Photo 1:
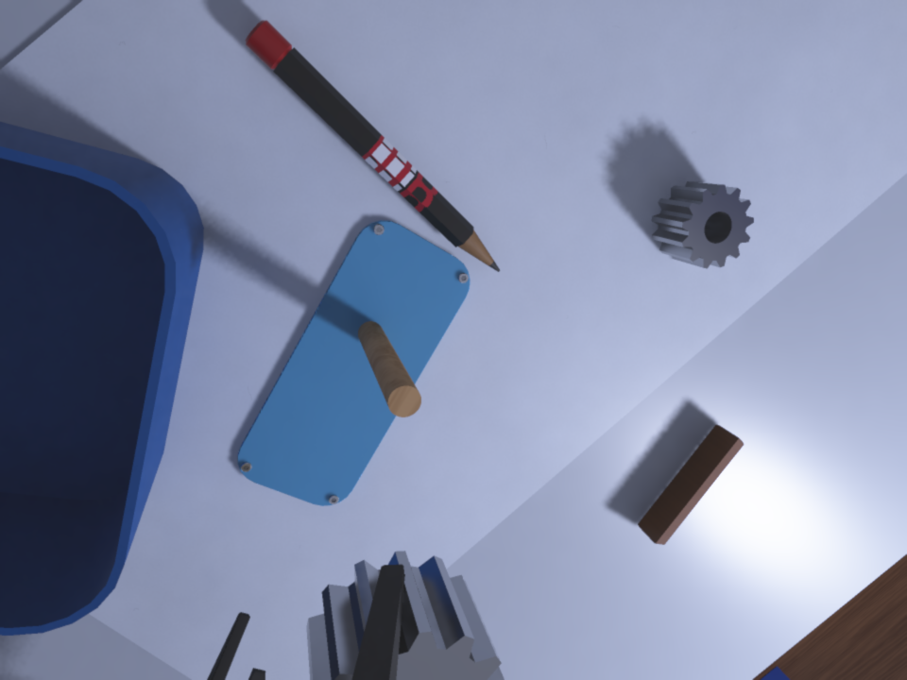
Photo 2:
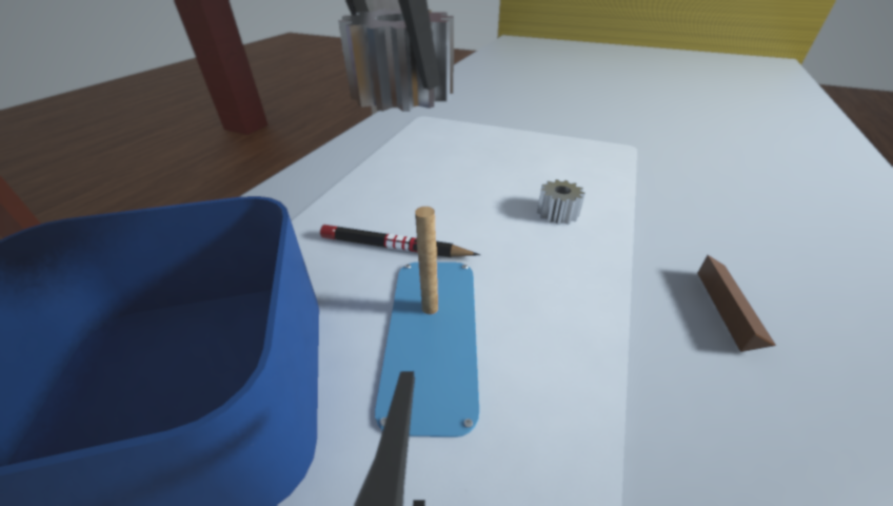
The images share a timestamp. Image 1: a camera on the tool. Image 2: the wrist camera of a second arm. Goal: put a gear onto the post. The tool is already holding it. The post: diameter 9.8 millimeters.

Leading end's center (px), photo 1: (391, 623)
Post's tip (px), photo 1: (404, 401)
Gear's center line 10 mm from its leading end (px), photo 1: (401, 661)
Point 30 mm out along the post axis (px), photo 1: (428, 448)
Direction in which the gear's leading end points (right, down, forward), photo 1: [-0.27, -0.29, 0.92]
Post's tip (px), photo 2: (424, 211)
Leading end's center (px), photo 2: (402, 93)
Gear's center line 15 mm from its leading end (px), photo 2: (398, 42)
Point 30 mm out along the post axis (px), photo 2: (421, 153)
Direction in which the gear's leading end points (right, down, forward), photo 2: [0.01, 0.77, 0.64]
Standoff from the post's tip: 62.9 mm
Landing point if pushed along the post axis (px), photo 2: (414, 243)
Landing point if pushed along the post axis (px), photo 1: (354, 469)
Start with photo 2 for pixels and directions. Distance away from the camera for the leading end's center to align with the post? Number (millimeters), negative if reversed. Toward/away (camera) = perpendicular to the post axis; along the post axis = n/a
24.5
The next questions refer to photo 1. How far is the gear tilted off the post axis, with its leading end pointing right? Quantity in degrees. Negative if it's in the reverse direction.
0
